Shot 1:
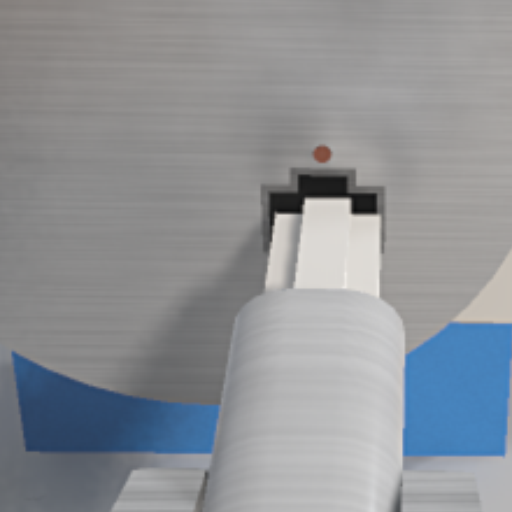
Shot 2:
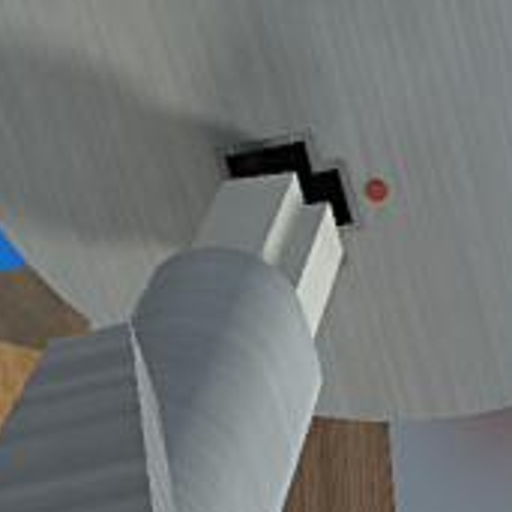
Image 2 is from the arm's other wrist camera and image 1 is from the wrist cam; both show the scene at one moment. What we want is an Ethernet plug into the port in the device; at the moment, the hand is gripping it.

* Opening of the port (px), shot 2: [282, 207]
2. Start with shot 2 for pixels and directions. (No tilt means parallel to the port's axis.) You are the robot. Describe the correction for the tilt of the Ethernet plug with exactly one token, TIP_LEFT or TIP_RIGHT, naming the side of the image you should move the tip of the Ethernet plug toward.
TIP_LEFT
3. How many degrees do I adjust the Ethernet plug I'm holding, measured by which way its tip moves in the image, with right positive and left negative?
-8.0°
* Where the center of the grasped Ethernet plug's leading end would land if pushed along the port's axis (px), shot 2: [279, 216]
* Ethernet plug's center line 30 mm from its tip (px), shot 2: [181, 464]
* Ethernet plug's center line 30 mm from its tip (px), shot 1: [308, 448]
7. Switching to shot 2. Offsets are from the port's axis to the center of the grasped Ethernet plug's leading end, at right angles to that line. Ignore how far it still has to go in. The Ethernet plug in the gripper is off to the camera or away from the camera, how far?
Away from the camera, 0.9 mm.
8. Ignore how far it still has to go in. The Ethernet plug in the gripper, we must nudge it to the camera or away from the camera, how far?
To the camera, 0.9 mm.
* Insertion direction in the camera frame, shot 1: [-0.02, -0.43, 0.90]
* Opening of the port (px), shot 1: [323, 219]
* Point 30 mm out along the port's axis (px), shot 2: [248, 423]
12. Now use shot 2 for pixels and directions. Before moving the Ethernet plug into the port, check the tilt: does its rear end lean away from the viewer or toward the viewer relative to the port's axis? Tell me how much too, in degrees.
Away, 3.3°
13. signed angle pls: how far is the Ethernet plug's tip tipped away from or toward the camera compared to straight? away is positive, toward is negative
-3.3°
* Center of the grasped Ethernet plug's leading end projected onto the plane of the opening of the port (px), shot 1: [330, 222]
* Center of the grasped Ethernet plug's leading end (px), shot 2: [277, 232]
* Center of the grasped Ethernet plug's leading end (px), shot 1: [328, 235]
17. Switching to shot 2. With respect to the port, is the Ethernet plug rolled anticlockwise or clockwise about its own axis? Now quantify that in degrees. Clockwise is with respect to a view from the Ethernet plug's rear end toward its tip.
0.0°
